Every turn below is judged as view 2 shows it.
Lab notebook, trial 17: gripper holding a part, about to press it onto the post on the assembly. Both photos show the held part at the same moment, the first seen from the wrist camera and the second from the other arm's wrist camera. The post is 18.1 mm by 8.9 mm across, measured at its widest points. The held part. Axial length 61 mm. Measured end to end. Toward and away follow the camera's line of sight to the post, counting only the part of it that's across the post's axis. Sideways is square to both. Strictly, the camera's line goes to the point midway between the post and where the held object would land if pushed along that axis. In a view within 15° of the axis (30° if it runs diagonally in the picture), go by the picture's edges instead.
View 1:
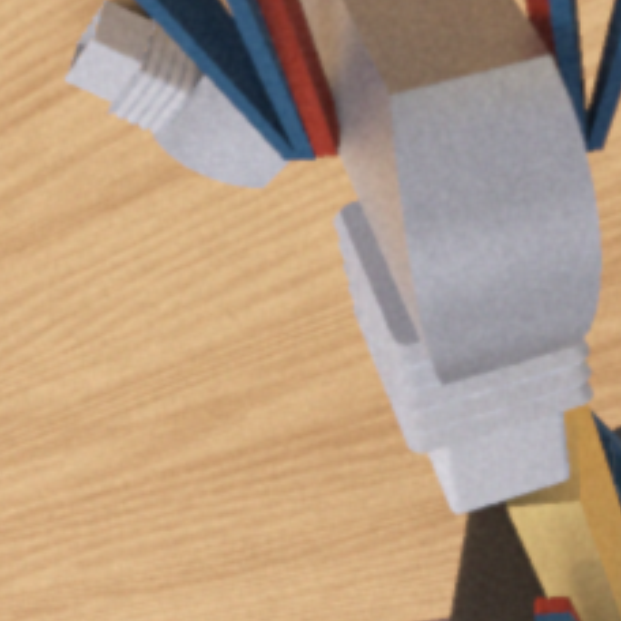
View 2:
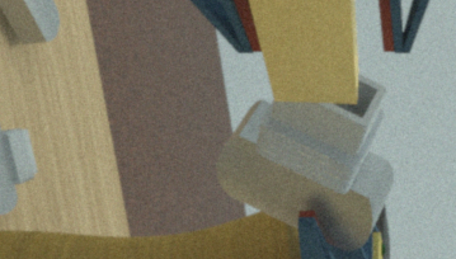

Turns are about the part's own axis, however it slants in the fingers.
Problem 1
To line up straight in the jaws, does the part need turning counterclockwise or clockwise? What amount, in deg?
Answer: Counterclockwise, 22°

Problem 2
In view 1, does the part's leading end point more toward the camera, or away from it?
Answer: Away

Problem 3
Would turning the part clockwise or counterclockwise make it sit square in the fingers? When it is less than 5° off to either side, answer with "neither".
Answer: Counterclockwise
